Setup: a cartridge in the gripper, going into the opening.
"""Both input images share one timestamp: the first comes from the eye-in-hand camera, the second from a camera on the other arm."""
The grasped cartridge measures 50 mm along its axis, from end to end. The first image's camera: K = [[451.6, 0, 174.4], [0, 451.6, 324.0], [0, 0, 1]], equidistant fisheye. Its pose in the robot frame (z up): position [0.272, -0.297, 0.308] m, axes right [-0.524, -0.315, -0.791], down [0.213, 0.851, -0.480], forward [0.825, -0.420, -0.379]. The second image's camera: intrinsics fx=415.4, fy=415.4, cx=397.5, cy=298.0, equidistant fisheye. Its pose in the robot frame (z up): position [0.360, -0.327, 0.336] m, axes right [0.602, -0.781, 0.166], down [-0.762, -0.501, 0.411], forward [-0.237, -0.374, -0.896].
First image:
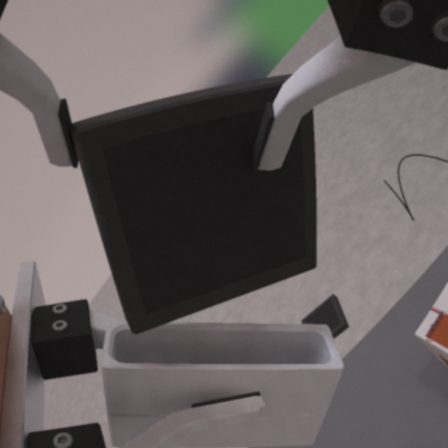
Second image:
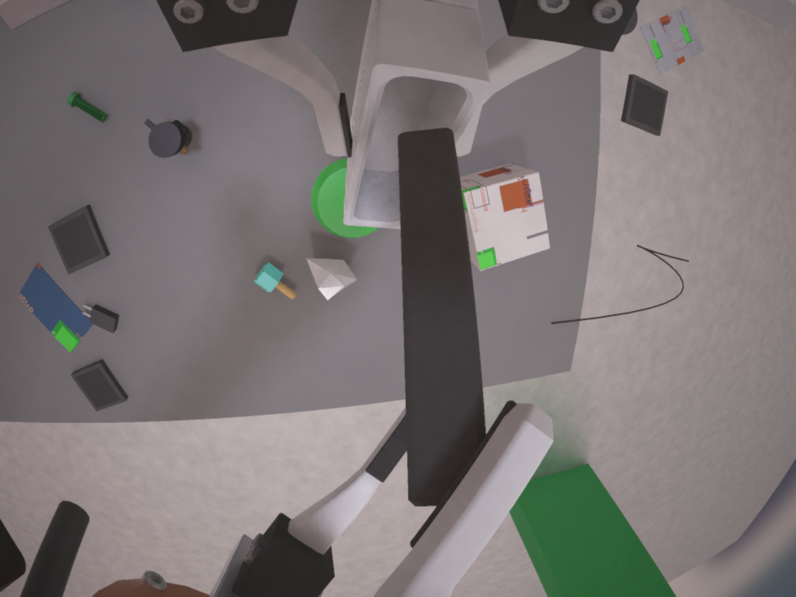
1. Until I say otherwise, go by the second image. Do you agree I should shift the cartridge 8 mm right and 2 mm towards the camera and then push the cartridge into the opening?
Not yet. That move goes the wrong way. Tilt the cartridge's rear end 2 degrees left and 11 degrees away from the camera, pivoting on its leading end. Roll it 20 degrees clockwise, as seen from its rear end. Shift the cartridge 8 mm left and 2 mm towards the camera. Then push it straight in.
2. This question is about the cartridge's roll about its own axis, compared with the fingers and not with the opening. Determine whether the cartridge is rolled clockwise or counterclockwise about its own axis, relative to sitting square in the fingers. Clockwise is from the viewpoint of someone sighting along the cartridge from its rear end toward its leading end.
counterclockwise
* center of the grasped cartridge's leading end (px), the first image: (225, 292)
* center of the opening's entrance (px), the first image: (224, 343)
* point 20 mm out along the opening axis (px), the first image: (232, 277)
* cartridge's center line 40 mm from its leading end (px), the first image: (203, 138)
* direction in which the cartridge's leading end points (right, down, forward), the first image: [0.17, 0.76, 0.63]
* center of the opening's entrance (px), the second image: (396, 173)
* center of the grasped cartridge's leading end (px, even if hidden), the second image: (437, 221)
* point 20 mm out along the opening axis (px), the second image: (394, 268)
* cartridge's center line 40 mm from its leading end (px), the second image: (451, 431)
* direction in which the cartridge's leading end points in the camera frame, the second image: [-0.02, -0.92, 0.40]
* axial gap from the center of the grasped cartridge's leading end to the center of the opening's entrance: 10 mm
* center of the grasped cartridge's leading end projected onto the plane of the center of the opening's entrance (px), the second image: (436, 178)
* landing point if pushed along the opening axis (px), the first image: (221, 322)
